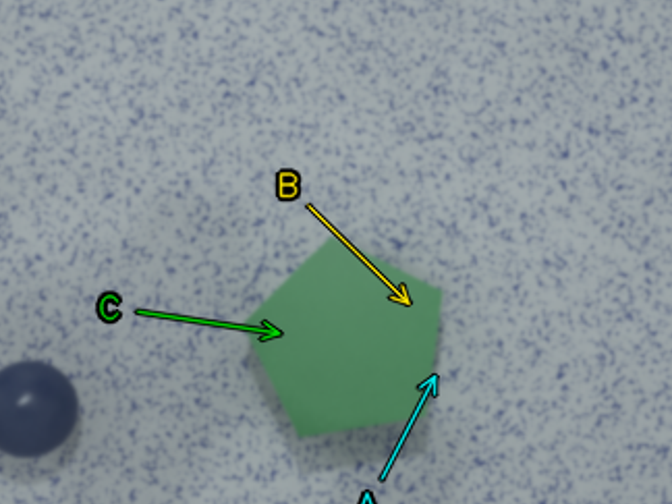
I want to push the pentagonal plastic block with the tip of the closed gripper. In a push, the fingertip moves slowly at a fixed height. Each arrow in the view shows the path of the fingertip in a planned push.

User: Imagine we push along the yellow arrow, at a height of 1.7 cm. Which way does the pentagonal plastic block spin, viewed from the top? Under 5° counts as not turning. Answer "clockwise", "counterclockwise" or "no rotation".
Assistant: clockwise
